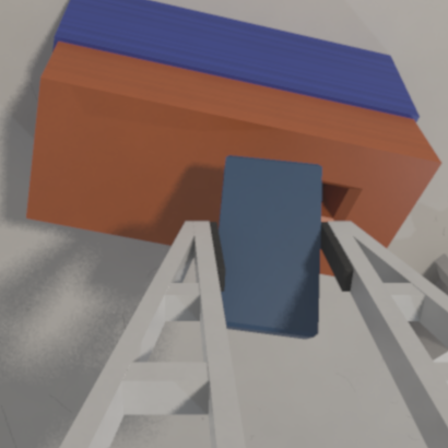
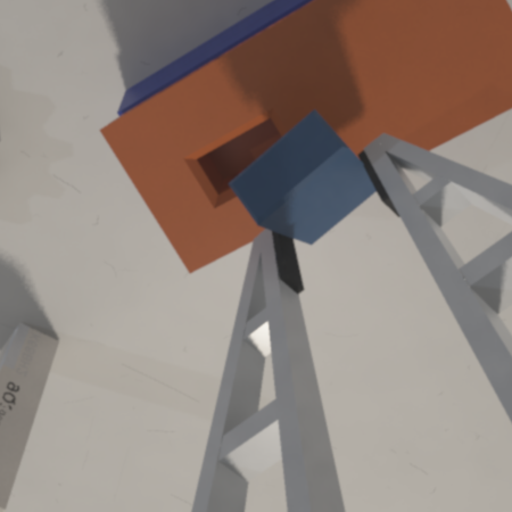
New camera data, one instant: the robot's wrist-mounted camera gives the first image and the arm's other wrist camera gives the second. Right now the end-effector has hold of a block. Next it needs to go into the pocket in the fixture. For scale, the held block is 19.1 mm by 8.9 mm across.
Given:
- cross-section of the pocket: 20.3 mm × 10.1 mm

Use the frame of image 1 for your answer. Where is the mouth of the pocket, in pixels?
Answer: (303,201)
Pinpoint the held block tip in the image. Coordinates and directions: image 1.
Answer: (271,165)
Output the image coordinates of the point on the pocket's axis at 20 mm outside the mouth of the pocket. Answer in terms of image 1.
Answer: (319,262)
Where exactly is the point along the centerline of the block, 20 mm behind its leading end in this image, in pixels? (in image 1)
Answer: (265,261)
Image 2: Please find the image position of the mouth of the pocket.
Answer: (243,159)
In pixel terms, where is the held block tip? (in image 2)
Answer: (334,199)
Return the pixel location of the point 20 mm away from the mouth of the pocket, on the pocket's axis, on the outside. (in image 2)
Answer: (234,187)
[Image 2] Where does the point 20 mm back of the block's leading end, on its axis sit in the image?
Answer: (307,181)
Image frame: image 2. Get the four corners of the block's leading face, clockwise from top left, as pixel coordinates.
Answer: (291,212), (354,159), (378,186), (313,240)
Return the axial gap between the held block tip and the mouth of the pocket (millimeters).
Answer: 10
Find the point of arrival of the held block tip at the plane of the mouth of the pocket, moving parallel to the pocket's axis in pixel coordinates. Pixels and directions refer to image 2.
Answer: (330,184)
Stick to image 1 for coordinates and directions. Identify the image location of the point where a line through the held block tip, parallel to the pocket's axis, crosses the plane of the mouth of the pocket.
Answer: (265,139)
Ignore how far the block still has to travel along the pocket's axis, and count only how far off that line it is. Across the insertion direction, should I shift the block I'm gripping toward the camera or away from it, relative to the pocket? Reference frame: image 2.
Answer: I should shift it toward the camera.
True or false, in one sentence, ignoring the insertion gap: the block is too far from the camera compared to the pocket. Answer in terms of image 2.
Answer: True, it is too far from the camera.
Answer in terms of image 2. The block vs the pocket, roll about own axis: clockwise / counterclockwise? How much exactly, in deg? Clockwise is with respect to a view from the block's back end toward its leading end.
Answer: 13° counterclockwise
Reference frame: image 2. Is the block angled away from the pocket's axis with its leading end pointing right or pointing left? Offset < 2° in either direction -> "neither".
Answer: right
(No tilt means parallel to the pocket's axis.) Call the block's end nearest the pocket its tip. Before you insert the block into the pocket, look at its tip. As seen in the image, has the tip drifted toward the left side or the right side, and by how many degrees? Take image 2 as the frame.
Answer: The right side, 18 degrees
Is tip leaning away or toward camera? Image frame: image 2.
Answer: away
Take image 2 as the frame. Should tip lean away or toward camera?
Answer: toward
